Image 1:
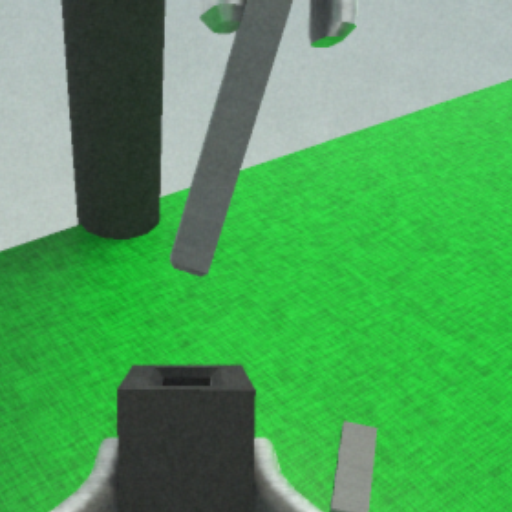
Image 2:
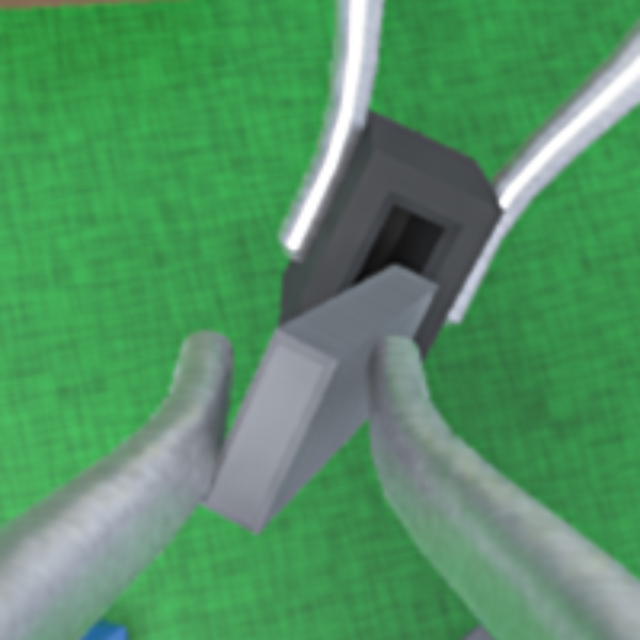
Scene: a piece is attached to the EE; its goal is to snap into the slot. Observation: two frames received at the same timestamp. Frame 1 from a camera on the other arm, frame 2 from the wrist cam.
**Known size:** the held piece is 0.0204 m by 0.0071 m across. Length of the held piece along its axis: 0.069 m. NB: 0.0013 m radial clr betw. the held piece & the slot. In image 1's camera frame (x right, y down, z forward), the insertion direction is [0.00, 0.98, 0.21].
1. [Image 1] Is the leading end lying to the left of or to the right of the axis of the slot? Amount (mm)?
left, 0.1 mm

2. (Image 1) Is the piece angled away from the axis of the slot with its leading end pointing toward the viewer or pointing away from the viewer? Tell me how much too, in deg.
away, 4 degrees

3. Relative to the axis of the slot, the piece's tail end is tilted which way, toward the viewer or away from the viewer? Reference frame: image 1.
toward

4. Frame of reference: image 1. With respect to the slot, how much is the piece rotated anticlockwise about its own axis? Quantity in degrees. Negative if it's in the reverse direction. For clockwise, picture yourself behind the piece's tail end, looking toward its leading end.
+2

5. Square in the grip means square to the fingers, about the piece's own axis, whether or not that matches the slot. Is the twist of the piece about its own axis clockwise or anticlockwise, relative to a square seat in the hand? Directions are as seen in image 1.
clockwise

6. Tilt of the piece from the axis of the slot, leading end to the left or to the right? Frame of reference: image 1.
left

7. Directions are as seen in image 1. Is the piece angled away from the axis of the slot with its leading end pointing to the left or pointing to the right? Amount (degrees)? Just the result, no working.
left, 17 degrees

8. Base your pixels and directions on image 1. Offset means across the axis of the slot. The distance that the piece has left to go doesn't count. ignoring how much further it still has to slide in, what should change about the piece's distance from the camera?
make it closer

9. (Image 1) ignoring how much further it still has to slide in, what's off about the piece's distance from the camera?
it's too far
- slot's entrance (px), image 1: [186, 375]
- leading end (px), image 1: [186, 269]
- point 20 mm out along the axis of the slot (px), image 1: [186, 270]
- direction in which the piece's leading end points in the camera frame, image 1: [-0.30, 0.92, 0.27]
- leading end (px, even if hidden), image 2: [389, 334]
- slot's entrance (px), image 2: [389, 279]
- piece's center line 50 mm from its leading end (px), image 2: [309, 398]
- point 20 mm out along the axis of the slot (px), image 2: [396, 318]
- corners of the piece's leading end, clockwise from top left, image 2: [399, 272], [430, 287], [378, 395], [348, 380]
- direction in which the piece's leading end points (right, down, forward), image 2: [0.27, -0.14, 0.95]
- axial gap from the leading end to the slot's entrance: 20.3 mm
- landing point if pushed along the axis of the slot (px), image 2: [382, 293]
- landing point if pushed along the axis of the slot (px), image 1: [186, 373]

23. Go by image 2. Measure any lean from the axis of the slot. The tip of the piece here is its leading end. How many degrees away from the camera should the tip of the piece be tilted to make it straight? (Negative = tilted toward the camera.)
-13°
